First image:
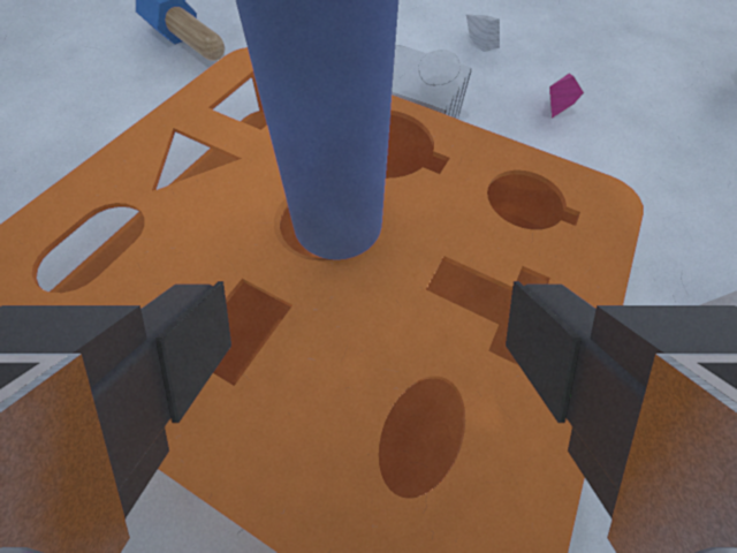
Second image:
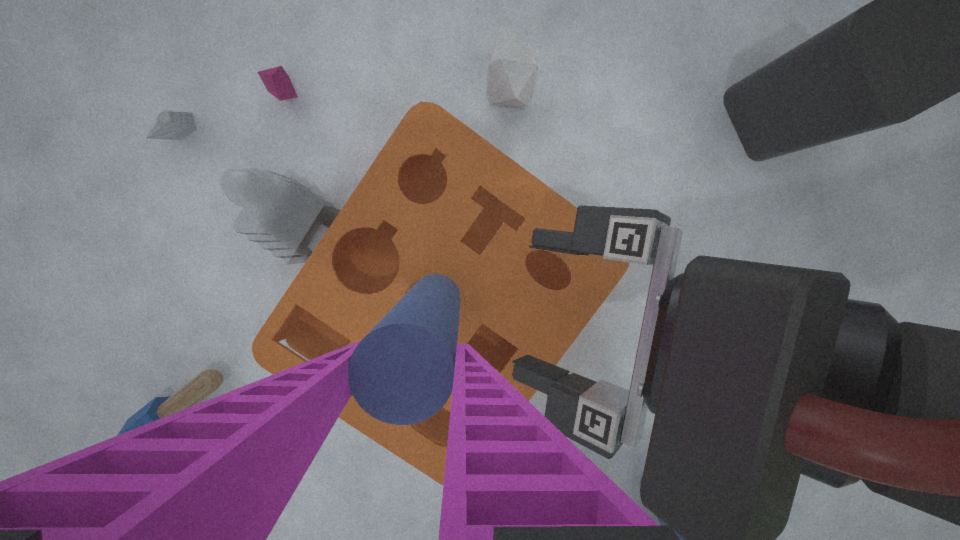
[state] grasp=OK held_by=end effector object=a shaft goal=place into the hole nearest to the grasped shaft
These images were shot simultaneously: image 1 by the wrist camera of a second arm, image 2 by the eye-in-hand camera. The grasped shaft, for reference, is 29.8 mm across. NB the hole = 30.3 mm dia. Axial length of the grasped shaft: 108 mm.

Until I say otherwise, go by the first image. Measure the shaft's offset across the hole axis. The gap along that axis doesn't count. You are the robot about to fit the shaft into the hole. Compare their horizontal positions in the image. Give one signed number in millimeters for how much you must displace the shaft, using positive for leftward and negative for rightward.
+5.1 mm
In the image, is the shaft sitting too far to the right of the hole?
Yes
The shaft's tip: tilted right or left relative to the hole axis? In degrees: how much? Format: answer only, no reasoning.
right, 2°
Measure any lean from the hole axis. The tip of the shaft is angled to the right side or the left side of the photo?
It is angled to the right side.
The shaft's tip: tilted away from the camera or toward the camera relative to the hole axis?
away
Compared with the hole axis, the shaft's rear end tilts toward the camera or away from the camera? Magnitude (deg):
toward, 2°
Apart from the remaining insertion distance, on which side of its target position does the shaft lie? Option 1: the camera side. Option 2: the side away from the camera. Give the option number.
1
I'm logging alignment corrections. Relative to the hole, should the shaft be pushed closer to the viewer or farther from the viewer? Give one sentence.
It should be pushed farther from the viewer.
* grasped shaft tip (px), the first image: [338, 222]
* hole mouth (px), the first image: [322, 220]
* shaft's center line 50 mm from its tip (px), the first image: [326, 88]
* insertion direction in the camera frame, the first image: [-0.04, 0.51, 0.86]
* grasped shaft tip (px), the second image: [435, 298]
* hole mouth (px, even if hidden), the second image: [429, 305]
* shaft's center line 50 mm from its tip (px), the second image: [426, 320]
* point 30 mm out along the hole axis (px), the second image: [421, 316]
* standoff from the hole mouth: 3.7 mm
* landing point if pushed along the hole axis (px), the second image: [436, 297]
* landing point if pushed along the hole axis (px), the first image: [338, 228]
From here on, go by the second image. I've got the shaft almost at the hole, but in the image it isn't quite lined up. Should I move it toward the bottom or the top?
bottom
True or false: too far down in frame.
False
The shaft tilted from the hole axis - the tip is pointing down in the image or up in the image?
up
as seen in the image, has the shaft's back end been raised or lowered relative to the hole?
it's been lowered.
